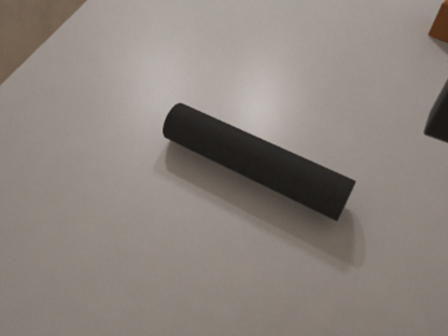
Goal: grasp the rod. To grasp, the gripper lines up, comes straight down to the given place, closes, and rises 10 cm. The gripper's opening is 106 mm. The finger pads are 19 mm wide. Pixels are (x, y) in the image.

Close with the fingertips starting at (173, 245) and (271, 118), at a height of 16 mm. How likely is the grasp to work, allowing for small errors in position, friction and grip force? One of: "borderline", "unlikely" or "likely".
borderline
